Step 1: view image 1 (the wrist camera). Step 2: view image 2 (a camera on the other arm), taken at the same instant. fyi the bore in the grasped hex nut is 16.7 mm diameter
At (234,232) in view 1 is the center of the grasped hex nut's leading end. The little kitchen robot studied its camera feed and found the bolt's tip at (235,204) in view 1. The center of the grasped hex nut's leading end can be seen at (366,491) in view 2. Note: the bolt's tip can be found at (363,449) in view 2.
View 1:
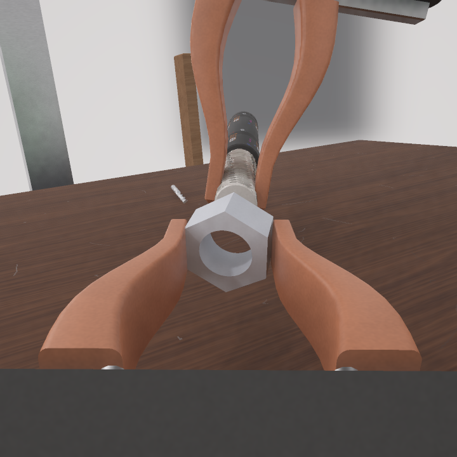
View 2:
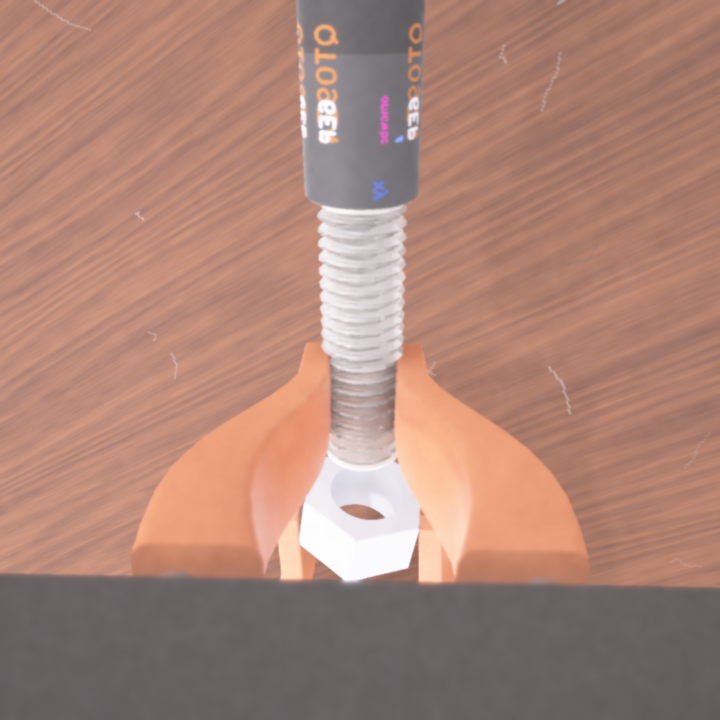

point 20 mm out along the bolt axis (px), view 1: (233,226)
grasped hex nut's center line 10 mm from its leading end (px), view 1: (227,247)
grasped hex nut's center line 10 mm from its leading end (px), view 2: (360,520)
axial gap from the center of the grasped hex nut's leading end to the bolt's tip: 14.7 mm
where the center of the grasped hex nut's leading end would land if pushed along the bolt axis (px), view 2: (366,438)
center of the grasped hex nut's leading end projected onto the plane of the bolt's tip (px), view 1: (235,215)

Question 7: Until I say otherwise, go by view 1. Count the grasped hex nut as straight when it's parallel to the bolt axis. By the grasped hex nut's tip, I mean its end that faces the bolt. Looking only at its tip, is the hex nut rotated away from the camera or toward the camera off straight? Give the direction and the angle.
Toward the camera, 7°

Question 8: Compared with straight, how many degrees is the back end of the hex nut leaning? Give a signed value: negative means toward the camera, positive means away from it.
+7°

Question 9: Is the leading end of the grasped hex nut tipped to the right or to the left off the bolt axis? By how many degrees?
right, 9 degrees

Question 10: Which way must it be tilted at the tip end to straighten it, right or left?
left

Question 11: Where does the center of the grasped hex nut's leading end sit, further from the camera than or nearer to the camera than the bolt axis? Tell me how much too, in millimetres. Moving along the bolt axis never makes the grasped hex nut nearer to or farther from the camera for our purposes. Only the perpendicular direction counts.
further, 4.3 mm

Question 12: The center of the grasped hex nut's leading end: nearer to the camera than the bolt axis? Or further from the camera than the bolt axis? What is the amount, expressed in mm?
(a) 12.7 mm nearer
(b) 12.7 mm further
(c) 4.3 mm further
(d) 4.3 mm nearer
c

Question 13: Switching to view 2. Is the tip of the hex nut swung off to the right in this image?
Yes.

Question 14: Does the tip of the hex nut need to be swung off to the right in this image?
No.
